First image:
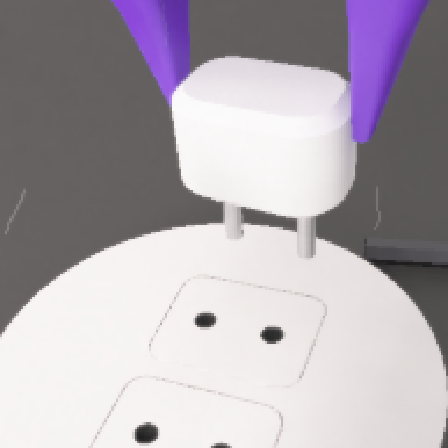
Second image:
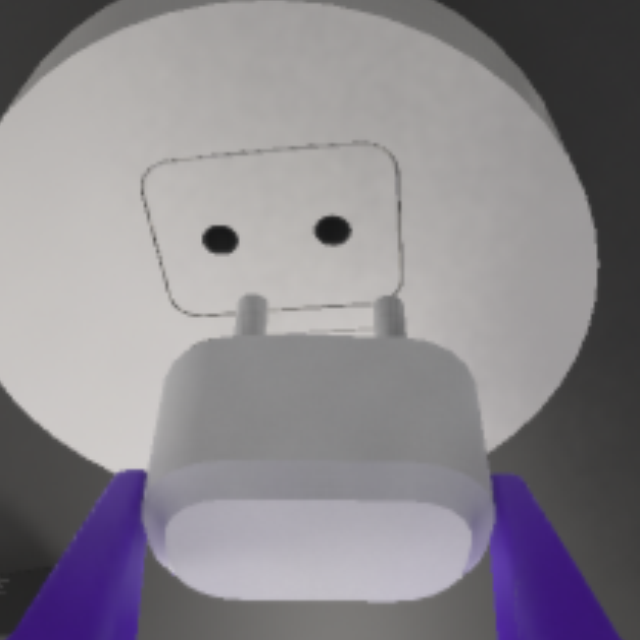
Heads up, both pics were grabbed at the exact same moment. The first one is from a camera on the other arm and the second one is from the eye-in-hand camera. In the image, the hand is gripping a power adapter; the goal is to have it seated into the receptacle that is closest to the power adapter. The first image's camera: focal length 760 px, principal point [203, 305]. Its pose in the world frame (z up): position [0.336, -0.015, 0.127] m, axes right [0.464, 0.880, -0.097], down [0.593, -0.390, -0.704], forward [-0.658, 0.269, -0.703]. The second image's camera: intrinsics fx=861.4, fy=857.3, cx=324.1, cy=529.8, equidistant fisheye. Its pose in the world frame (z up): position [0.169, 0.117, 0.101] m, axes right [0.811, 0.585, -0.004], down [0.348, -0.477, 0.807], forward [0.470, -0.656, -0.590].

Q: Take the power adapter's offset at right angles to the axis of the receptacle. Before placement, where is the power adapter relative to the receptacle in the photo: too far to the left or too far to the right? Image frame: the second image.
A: It's too far to the right.
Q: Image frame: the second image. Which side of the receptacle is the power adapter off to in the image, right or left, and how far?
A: Right, 7.3 mm
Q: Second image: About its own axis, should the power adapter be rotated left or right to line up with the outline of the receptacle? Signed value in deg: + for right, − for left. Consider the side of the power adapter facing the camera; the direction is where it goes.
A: -5.7
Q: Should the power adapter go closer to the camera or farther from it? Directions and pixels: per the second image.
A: Farther
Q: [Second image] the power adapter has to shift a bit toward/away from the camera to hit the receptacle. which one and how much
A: away, 6.4 mm
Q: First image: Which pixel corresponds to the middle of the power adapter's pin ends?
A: [270, 245]
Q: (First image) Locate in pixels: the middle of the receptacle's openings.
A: [238, 327]
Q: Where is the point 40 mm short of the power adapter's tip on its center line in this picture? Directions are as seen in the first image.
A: [263, 98]
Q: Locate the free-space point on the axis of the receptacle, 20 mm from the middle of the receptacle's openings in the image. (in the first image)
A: [233, 272]
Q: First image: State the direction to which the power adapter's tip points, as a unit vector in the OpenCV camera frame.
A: [0.10, 0.70, 0.70]
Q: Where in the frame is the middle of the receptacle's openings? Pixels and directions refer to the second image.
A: [276, 235]
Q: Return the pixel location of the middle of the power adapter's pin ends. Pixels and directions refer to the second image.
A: [320, 303]
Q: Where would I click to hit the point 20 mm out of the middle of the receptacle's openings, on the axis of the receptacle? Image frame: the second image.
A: [270, 308]
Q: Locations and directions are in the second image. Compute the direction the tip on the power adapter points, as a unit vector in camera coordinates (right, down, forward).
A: [0.00, -0.81, 0.59]
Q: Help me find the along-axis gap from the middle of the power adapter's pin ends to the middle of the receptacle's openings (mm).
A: 26.3 mm
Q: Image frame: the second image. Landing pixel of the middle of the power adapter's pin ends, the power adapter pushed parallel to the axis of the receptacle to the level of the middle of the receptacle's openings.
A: [321, 205]
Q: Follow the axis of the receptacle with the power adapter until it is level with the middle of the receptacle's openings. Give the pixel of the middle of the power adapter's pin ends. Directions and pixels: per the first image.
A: [273, 319]
